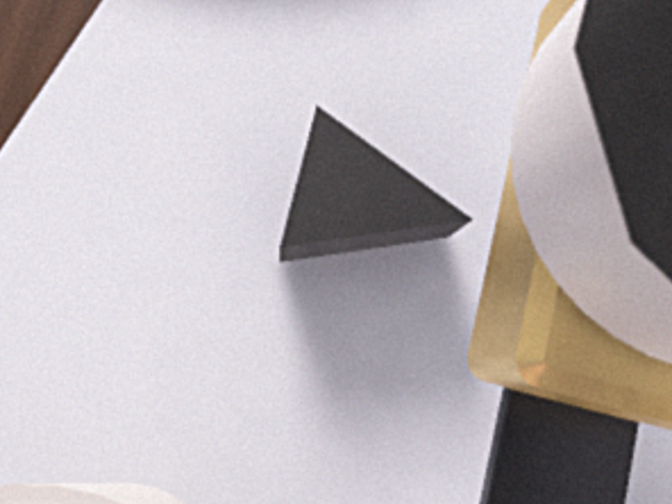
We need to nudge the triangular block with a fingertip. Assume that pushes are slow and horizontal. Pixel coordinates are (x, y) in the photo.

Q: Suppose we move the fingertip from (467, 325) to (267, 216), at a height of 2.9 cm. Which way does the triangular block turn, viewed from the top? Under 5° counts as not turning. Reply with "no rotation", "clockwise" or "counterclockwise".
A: clockwise
